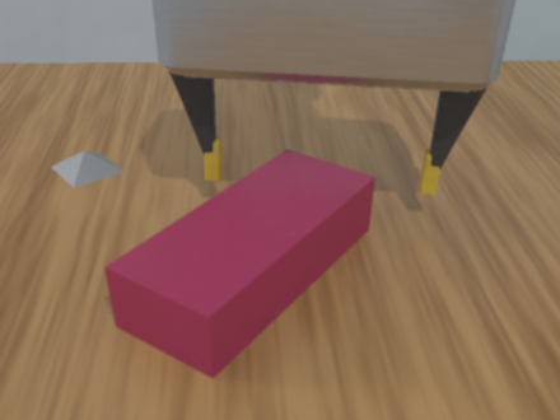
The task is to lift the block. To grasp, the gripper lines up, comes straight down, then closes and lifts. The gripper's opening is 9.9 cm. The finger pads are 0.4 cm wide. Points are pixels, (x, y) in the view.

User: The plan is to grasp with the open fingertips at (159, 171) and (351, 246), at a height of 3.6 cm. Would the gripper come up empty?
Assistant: Yes
